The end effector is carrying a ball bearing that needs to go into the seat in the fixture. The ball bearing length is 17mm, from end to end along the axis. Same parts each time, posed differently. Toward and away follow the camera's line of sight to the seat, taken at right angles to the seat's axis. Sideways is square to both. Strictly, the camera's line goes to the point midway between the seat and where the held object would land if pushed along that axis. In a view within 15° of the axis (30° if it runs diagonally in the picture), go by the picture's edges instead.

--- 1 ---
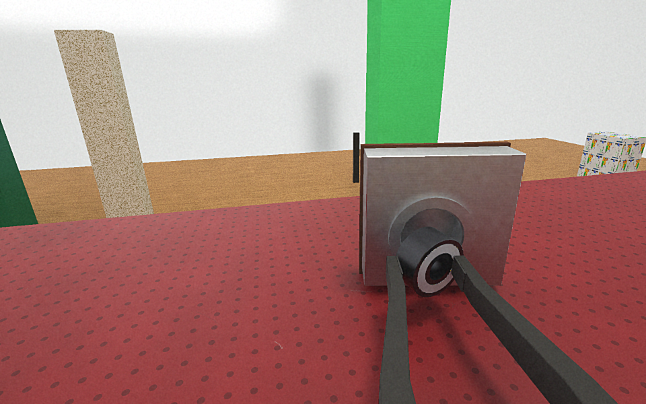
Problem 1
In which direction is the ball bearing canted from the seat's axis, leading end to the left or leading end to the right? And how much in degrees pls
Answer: 23° left
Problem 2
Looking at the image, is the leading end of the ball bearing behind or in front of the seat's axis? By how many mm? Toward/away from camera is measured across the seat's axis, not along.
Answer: 1.1 mm behind
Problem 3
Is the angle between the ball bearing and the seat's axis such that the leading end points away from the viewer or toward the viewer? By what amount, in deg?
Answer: 17° toward
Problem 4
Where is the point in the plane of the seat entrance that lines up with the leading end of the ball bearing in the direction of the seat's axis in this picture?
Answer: (415, 247)

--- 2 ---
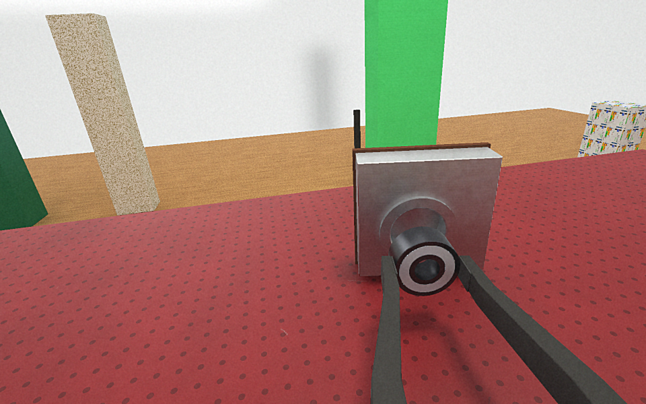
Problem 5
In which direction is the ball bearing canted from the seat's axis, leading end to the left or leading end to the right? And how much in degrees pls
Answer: 3° left
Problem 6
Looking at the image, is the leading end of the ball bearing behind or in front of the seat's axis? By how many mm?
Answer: 5.3 mm in front
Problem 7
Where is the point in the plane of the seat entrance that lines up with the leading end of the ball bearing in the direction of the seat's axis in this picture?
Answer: (409, 229)

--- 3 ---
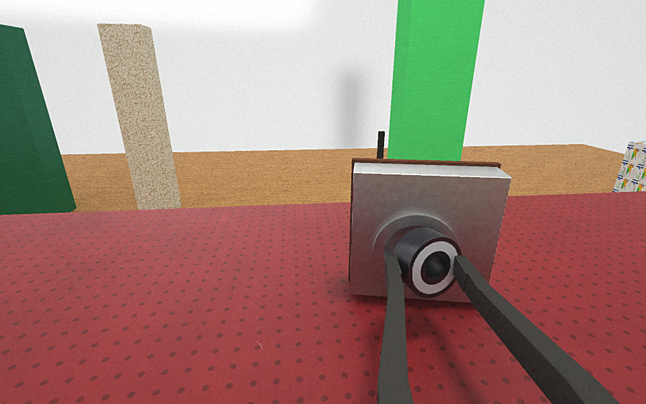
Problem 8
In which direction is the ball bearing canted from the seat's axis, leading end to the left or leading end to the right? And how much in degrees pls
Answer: 28° left
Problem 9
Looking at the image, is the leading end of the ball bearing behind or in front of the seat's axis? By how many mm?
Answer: 3.3 mm in front
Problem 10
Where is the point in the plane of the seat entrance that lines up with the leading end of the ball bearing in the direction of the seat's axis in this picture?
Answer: (415, 248)

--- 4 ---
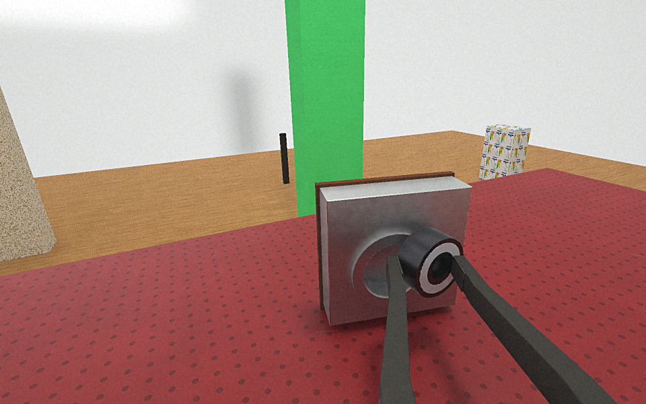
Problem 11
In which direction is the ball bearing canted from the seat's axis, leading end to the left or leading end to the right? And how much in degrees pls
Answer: 14° left
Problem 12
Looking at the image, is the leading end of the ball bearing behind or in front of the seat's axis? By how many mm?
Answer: 4.1 mm in front
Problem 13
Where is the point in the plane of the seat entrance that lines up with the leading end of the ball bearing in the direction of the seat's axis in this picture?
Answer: (413, 249)

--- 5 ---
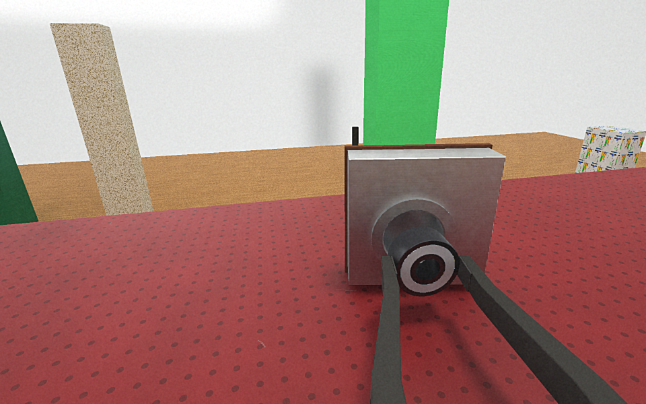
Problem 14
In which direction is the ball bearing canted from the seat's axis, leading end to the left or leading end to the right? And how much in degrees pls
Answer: 7° left
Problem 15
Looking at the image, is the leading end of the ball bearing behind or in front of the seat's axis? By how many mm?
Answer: 4.3 mm behind
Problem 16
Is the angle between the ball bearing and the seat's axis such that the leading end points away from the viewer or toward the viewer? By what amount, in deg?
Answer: 4° toward
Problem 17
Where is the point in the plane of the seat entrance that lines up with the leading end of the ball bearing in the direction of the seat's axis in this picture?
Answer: (413, 245)
